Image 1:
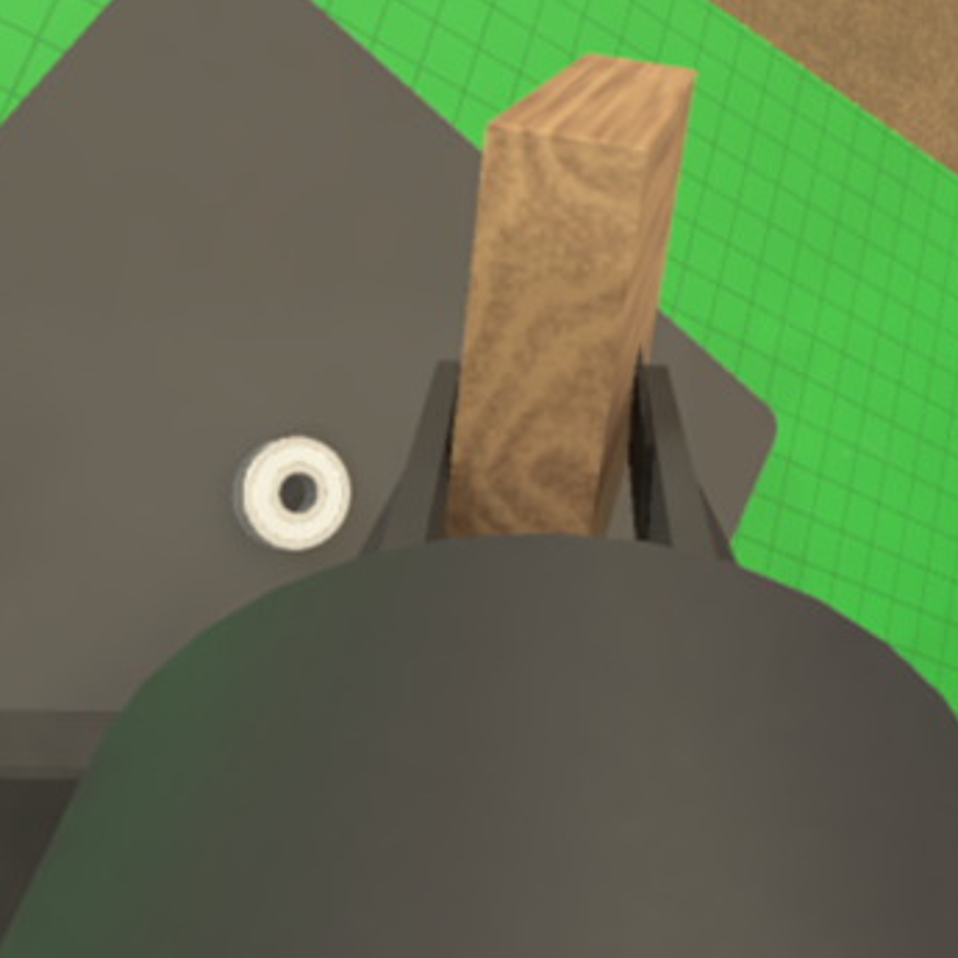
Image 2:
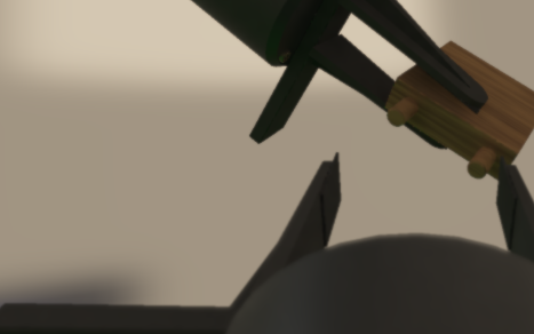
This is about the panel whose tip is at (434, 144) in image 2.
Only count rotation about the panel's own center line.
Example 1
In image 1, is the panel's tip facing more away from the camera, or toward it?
away
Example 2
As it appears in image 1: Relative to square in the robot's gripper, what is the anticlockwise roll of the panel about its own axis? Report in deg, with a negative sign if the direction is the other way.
-11
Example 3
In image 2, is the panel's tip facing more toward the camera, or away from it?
toward
